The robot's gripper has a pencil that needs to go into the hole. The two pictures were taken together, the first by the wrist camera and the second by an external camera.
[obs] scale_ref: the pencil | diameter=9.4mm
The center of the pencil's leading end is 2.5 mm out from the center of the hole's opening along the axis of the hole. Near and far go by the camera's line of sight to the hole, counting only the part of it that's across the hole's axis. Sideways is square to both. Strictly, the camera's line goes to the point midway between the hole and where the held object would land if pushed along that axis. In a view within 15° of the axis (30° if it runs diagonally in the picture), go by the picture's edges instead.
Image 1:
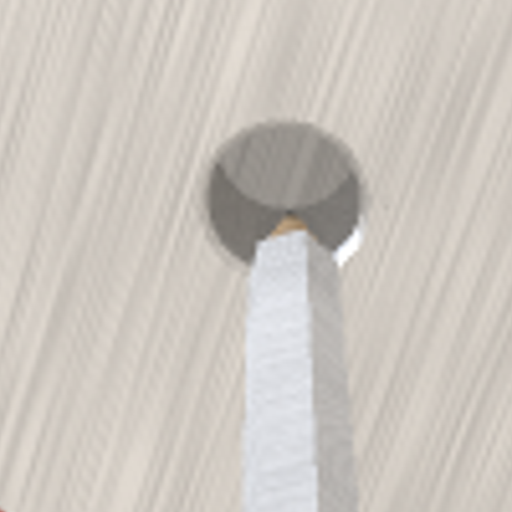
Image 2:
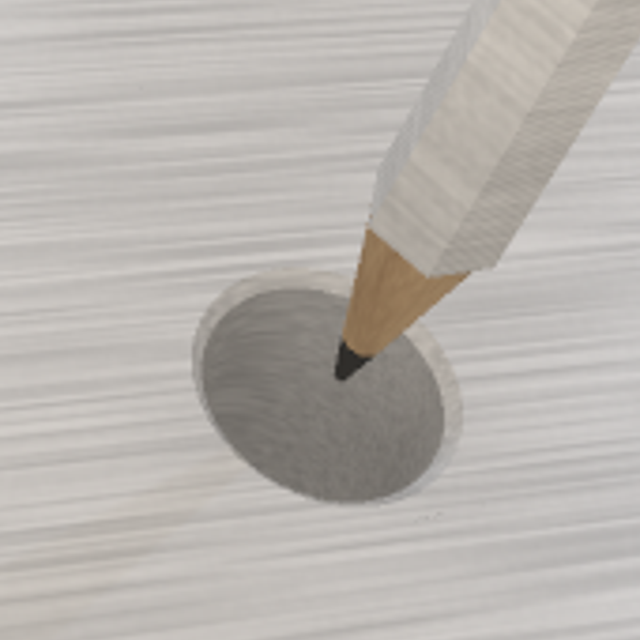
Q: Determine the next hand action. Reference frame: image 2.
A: It's lined up and straight, so push it straight in.
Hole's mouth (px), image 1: [284, 203]
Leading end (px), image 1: [291, 216]
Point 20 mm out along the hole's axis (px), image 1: [280, 264]
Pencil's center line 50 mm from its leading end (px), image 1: [296, 398]
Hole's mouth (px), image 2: [328, 384]
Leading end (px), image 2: [340, 375]
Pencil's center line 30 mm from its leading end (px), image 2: [509, 95]
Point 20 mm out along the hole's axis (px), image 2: [431, 200]
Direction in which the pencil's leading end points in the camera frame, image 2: [-0.30, 0.64, 0.71]
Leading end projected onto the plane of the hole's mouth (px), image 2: [328, 396]
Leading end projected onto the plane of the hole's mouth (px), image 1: [291, 209]
